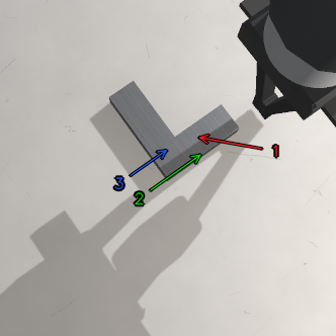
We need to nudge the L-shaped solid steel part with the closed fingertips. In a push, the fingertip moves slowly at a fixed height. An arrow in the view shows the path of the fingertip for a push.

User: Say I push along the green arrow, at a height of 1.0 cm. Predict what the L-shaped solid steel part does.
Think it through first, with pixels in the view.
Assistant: The push goes from (150, 190) to (200, 155).
In the view, it goes mostly right.
The center of mass is at (170, 132).
The push's line passes below the center of mass.
Pushing right, below the center of mass, turns it counterclockwise.
Answer: It slides, and turns counterclockwise by about 35° (seen from above).
